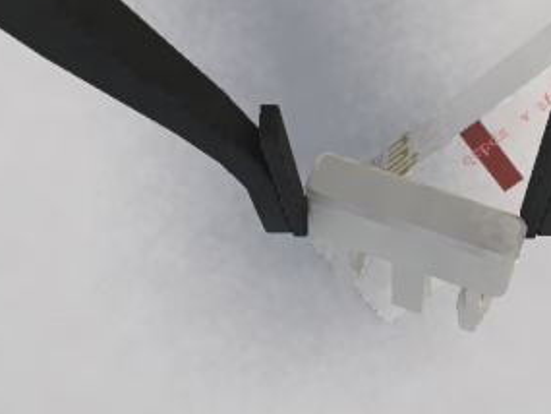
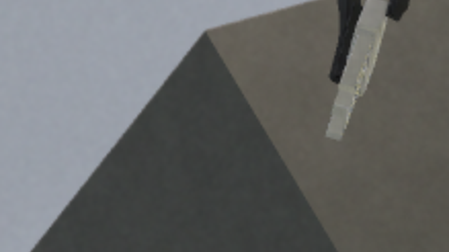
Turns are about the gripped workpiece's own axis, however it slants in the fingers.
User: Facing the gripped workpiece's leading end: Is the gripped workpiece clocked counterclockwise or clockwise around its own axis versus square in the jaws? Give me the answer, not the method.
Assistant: Counterclockwise

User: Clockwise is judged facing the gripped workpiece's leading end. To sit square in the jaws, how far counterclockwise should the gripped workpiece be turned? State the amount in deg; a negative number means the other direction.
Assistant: -19
